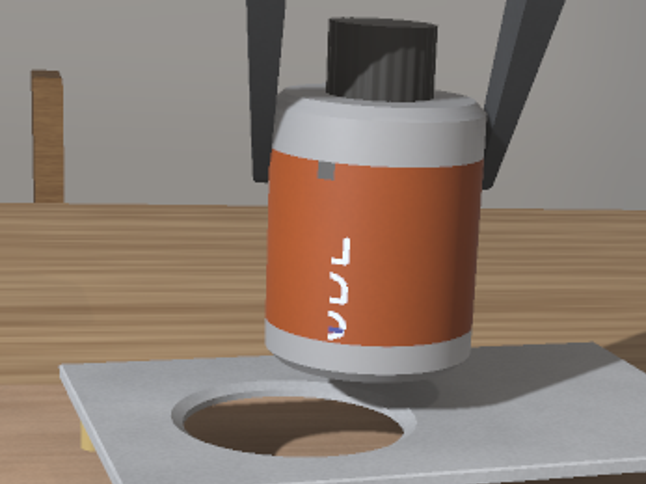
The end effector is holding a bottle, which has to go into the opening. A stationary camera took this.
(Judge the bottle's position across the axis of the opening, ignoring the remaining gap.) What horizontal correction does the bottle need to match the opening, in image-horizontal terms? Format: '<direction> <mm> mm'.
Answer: left 12 mm

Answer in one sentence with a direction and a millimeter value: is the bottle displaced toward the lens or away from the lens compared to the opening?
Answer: It is displaced 11 mm away from the lens.

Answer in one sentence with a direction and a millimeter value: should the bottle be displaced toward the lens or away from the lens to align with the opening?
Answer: It should be displaced 11 mm toward the lens.
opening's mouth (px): x=294, y=415
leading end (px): x=367, y=355
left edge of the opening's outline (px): x=183, y=411
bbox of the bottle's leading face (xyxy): [276, 331, 458, 382]
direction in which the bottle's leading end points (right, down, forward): [-0.06, 0.95, 0.32]
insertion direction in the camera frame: [-0.06, 0.95, 0.32]
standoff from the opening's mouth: 8 mm
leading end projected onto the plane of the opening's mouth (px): x=365, y=399
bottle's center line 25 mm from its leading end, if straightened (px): x=374, y=217
